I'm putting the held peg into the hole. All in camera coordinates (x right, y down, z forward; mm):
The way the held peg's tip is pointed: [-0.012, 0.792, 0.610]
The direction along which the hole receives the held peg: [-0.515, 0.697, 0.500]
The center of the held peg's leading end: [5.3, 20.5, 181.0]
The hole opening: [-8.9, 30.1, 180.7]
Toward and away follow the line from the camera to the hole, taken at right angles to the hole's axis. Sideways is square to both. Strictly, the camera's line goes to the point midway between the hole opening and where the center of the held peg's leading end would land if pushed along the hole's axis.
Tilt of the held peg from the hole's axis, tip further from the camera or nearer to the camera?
further

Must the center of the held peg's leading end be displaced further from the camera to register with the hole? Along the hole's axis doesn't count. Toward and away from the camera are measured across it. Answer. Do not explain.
no

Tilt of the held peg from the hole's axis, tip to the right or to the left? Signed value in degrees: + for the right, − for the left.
26

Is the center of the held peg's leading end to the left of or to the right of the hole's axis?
right
